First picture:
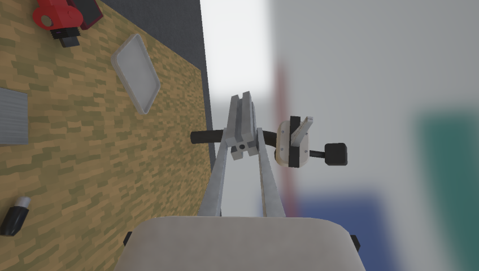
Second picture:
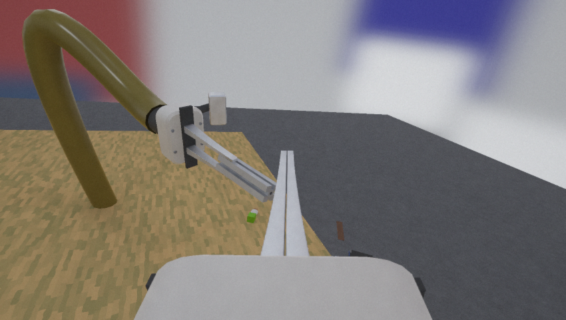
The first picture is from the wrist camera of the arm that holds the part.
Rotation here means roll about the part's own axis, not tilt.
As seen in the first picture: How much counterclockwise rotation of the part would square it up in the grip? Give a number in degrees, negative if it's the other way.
-18
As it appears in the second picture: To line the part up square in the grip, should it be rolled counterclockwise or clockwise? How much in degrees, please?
Counterclockwise, 18°
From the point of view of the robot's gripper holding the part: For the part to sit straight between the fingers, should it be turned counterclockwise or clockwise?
Clockwise
